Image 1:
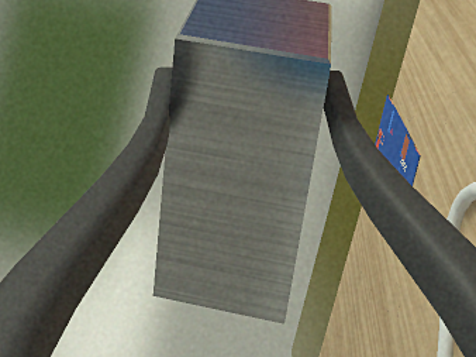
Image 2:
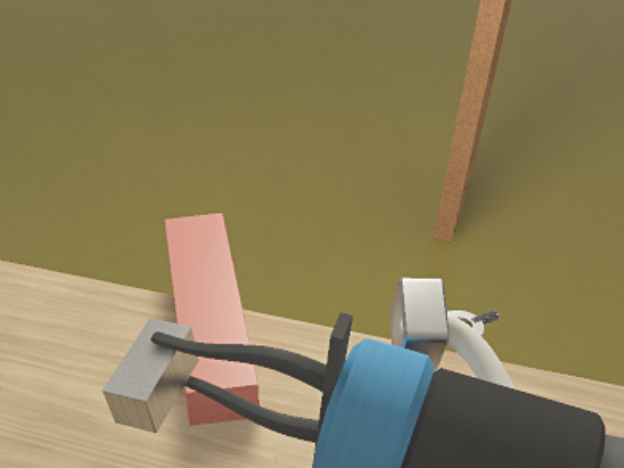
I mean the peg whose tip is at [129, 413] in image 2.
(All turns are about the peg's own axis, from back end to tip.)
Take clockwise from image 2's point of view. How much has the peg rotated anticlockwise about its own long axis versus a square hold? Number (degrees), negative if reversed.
+8
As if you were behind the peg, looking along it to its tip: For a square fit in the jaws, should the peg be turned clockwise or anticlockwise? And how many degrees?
8 degrees anticlockwise
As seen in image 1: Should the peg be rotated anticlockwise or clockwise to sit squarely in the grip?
Anticlockwise
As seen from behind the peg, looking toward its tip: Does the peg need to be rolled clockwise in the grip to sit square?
No
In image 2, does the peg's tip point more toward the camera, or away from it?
Toward
